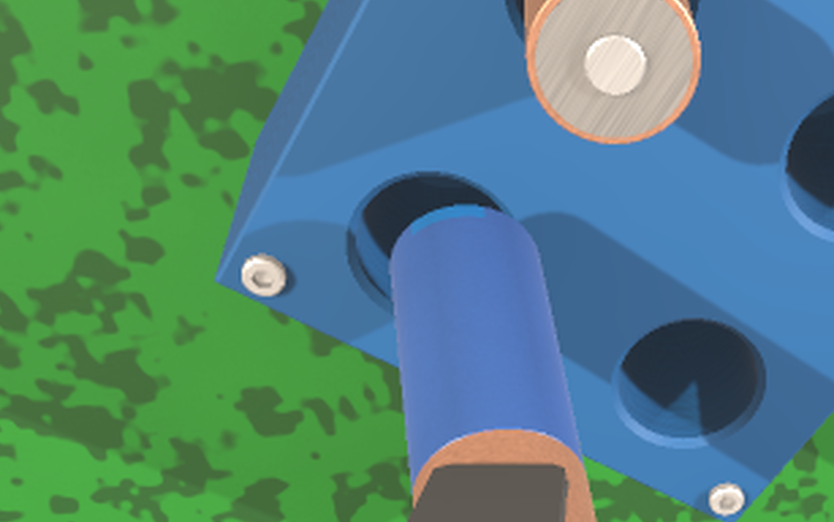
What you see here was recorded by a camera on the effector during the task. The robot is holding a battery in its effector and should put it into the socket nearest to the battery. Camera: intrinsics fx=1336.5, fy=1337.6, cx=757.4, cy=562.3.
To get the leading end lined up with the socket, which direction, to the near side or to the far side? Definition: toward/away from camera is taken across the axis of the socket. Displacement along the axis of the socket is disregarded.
far side

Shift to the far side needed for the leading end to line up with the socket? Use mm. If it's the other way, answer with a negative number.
4.9

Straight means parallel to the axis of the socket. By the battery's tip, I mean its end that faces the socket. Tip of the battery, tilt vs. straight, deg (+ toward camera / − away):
6°

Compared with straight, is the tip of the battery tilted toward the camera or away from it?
The tip is tilted 6° toward the camera.

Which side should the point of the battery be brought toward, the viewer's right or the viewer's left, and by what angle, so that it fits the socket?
The viewer's right, 7°

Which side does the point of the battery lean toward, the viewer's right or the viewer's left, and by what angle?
The viewer's left, 7°
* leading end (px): (465, 266)
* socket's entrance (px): (436, 252)
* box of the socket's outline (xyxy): [354, 179, 515, 320]
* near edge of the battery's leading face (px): (470, 203)
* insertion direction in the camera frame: [-0.14, -0.67, 0.73]
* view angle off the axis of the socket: 29°
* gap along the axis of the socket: 11.7 mm
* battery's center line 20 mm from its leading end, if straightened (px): (463, 343)
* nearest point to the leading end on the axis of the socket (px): (433, 293)
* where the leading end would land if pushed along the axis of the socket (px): (467, 226)
